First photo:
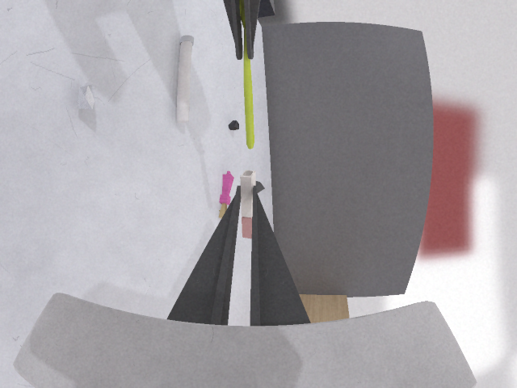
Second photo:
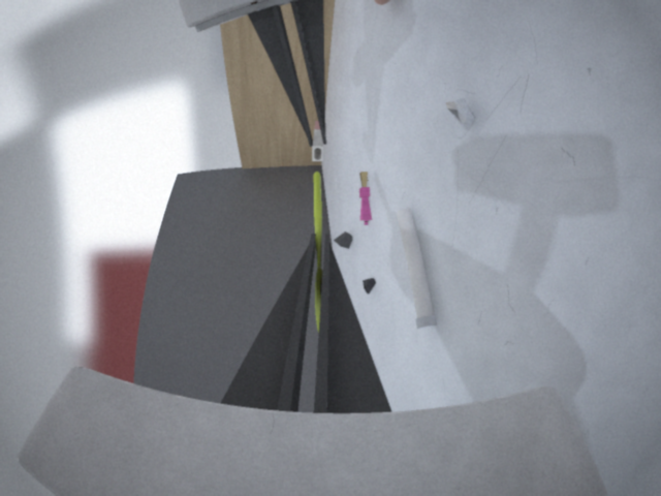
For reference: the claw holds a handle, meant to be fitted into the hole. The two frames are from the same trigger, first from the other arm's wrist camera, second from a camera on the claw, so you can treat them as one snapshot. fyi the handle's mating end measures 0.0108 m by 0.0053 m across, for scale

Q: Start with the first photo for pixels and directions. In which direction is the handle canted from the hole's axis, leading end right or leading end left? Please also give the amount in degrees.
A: Right, 2°

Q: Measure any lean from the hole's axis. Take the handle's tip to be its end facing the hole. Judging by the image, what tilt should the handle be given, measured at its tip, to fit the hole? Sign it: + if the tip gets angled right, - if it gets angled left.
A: -2°

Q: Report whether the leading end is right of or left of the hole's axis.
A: Right

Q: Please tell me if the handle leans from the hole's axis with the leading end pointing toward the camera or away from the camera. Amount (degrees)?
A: Toward, 1°

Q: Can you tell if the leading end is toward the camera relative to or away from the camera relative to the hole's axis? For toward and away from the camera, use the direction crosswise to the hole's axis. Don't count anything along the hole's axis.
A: Away

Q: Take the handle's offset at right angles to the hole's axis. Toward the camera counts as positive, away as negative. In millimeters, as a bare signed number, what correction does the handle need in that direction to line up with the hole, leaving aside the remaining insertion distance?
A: 9.6

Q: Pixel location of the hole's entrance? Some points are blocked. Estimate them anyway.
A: (248, 173)

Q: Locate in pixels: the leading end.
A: (250, 148)

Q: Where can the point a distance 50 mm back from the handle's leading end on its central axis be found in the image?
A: (248, 85)

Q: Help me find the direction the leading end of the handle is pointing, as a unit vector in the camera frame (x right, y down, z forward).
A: [0.03, 0.91, 0.42]

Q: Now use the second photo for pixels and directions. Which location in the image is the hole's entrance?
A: (317, 154)

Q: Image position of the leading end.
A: (317, 175)

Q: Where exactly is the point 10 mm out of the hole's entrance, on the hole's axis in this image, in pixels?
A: (317, 159)

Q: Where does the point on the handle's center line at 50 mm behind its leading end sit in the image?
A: (318, 216)

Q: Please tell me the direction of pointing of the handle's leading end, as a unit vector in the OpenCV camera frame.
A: [-0.05, -0.75, 0.66]

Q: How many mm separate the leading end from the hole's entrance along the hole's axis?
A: 17.8 mm

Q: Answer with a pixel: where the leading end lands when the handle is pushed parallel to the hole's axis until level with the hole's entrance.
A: (317, 163)

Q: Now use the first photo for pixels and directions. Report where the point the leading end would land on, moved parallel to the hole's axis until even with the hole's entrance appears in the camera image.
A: (250, 169)
